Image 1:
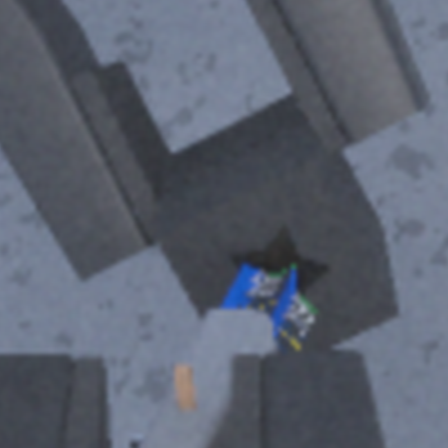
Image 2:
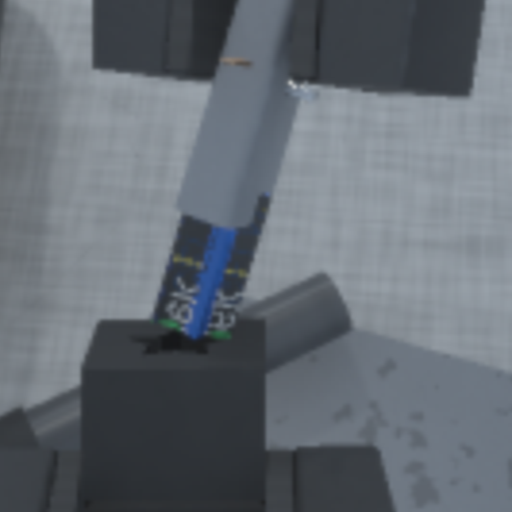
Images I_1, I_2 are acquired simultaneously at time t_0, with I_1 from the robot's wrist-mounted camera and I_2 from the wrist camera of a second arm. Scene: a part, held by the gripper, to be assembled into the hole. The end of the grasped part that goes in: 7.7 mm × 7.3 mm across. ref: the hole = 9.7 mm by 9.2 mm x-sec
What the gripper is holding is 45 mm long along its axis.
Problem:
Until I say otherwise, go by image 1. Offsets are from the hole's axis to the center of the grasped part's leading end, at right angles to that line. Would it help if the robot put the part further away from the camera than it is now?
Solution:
No
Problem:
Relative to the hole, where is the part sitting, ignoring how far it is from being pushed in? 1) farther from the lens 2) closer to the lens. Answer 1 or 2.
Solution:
1
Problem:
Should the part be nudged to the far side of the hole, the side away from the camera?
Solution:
No
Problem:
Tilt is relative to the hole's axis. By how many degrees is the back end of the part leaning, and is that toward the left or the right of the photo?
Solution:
15°, toward the left.
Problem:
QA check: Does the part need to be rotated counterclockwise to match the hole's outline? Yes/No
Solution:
Yes
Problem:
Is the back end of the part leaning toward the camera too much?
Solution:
No
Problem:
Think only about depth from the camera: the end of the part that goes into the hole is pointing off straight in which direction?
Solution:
Toward the camera
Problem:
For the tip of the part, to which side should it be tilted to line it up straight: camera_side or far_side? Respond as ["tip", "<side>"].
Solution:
["tip", "far_side"]
